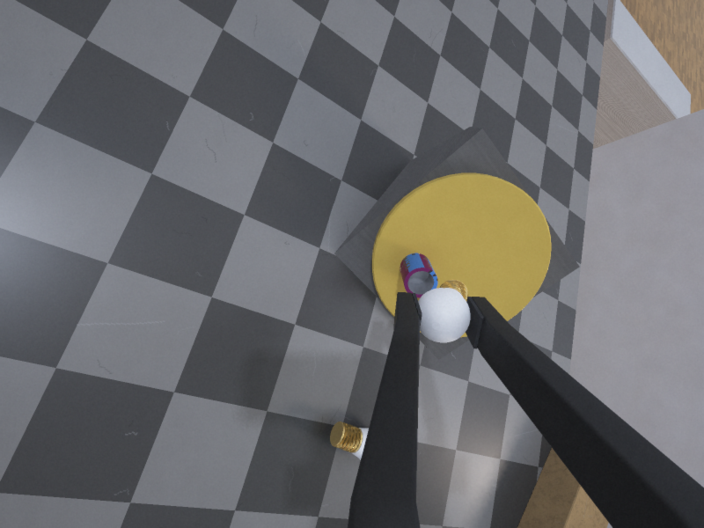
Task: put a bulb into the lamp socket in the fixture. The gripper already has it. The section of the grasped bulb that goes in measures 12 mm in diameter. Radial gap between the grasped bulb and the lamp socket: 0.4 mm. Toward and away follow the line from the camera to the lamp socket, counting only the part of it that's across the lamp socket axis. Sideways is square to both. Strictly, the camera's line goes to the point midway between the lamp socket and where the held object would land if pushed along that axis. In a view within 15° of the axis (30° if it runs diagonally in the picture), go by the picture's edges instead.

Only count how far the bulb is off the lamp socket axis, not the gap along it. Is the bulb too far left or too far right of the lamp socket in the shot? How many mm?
Right, 11.5 mm
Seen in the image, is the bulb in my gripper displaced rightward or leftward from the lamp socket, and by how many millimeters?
Rightward, 11.5 mm
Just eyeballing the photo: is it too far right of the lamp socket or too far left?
It's too far right.
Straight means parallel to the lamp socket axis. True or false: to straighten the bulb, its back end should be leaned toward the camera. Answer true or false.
false
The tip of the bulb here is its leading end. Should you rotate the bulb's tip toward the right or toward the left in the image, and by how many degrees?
Toward the left, 19°
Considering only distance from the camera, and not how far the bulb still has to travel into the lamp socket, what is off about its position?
It is too close to the camera
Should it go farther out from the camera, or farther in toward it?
Farther out from the camera, 3.8 mm.
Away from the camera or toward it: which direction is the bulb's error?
Toward the camera.
